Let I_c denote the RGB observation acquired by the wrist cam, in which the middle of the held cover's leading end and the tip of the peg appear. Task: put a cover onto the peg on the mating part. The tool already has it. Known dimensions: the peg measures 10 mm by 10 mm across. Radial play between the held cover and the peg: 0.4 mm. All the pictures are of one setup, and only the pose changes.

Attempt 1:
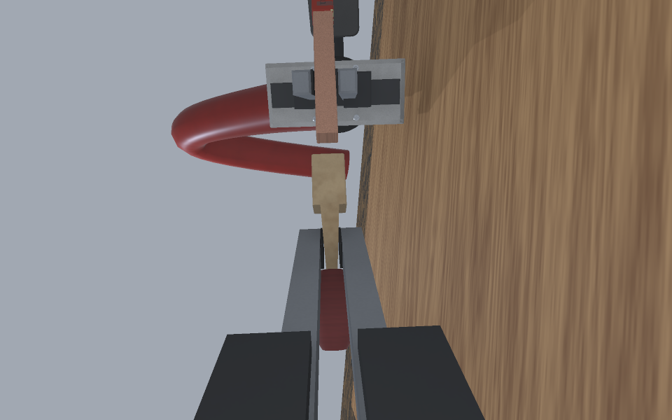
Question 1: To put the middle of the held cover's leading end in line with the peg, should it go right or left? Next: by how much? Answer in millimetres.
0.0 mm
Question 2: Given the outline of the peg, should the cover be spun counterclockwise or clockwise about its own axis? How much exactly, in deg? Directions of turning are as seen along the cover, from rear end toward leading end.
0°
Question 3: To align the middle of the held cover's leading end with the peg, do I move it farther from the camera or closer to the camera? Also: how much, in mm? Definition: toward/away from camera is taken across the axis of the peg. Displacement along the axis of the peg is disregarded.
0.0 mm
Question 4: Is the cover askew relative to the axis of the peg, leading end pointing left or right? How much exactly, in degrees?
0°
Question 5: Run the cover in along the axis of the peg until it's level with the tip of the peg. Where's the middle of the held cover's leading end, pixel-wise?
[327, 138]

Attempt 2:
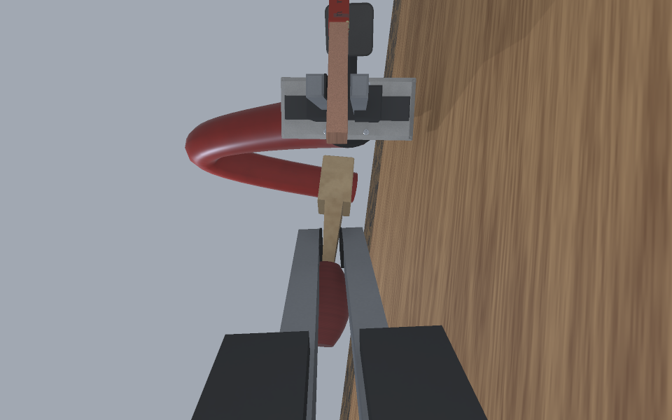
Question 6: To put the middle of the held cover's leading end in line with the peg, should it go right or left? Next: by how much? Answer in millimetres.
1.0 mm left
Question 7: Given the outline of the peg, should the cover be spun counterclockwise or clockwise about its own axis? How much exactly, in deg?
0°
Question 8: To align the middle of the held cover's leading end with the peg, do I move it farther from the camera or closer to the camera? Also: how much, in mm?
3.6 mm closer
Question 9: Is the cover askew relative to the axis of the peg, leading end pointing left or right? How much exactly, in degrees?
4° right
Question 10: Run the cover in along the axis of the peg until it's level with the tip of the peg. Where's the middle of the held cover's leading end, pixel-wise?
[338, 142]

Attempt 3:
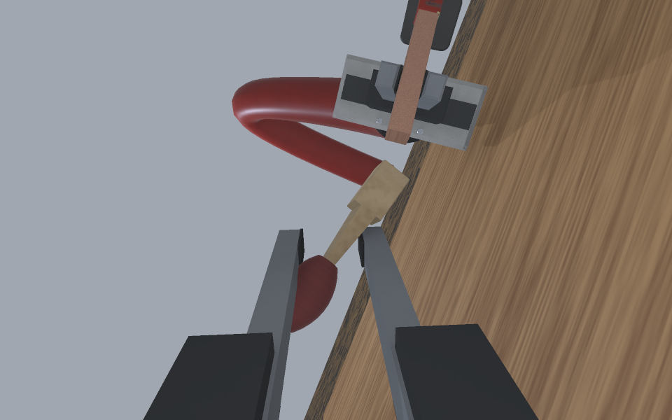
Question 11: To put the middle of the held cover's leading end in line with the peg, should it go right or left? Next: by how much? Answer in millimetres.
1.5 mm left
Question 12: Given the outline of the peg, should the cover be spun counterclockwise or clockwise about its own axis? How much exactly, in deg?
12° counterclockwise
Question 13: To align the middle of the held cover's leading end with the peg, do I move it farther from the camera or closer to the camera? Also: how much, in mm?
8.8 mm closer
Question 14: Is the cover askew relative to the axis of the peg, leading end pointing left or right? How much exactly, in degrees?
20° right
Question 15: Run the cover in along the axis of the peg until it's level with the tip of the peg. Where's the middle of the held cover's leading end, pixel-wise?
[398, 147]

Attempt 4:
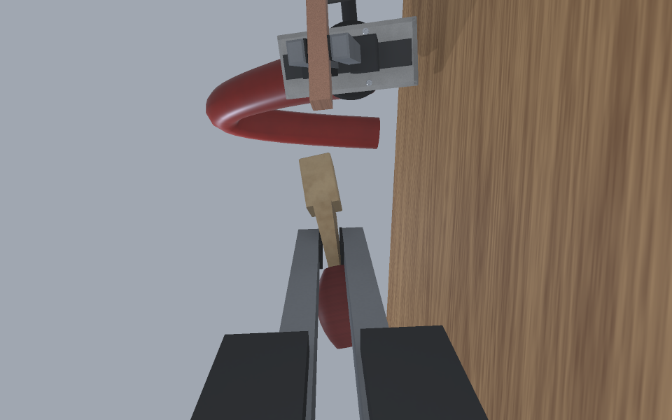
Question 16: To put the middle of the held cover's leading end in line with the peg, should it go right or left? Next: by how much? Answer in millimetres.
3.4 mm right
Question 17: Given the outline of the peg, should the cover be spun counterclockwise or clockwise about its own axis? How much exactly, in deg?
1° counterclockwise
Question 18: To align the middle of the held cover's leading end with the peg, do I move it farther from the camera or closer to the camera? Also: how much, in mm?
1.8 mm farther
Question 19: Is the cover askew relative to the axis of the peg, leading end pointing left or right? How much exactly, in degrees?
7° left
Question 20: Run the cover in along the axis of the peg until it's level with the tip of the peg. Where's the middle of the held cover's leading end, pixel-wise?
[314, 103]

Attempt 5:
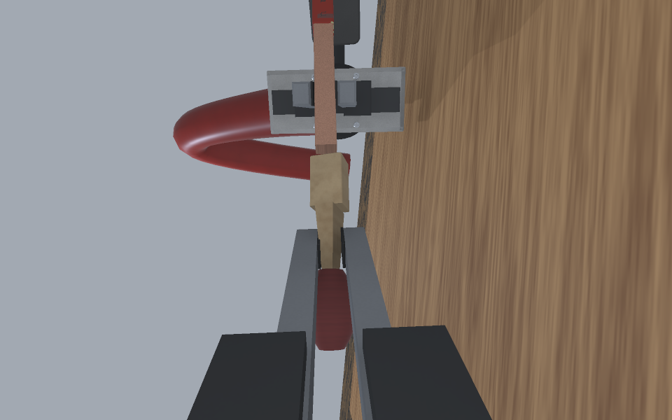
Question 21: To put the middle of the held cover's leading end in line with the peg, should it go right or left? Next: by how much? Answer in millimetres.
1.4 mm left
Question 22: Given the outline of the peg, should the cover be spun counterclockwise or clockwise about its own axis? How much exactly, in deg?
15° clockwise
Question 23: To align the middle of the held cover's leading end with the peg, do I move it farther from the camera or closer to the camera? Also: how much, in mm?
3.1 mm farther
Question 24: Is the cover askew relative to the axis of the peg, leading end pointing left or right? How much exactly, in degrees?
1° right
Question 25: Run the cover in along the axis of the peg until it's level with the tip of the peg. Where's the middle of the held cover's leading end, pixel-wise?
[329, 146]

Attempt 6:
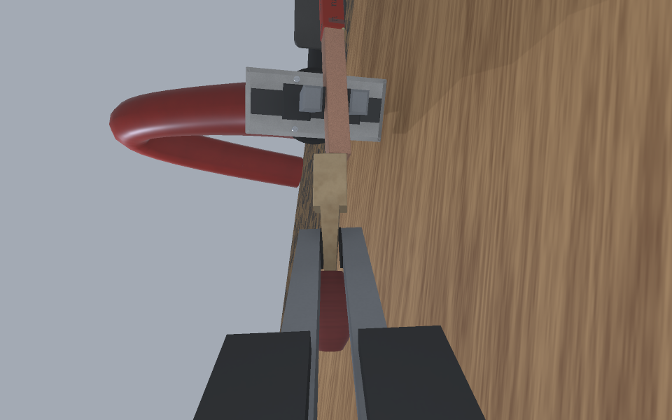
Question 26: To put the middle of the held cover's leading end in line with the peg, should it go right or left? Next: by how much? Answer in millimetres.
3.4 mm right
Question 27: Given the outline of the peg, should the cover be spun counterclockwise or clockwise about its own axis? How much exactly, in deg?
13° clockwise
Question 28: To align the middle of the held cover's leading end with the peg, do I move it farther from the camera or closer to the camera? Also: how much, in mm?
2.2 mm farther
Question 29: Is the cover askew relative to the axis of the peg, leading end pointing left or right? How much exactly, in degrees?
2° right
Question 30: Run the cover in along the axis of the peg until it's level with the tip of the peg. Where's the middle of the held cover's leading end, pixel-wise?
[330, 156]

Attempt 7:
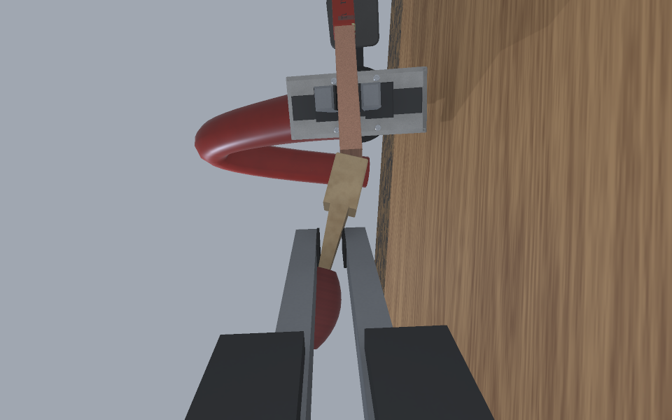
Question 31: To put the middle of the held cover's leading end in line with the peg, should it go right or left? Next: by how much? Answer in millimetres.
0.0 mm
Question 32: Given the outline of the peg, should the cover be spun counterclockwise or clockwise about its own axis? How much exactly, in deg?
3° counterclockwise
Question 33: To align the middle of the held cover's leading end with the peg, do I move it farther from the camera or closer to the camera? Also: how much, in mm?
0.1 mm farther
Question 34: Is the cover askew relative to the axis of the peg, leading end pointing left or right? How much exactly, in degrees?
16° right
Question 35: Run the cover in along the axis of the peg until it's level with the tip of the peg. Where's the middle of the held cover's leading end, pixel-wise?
[351, 153]

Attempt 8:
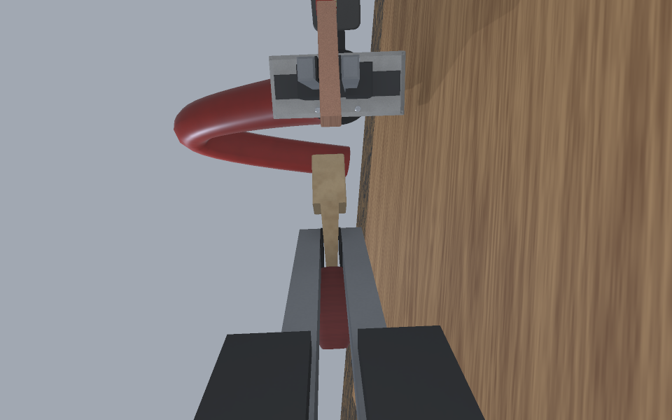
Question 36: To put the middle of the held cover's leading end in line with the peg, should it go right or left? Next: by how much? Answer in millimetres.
2.0 mm right
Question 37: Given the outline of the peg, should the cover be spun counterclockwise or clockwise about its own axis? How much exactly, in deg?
0°
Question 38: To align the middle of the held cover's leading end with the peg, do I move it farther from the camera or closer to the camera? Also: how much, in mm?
1.9 mm farther
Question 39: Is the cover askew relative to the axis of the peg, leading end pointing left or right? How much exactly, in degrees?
0°
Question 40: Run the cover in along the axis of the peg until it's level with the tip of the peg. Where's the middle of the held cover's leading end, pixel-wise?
[326, 119]
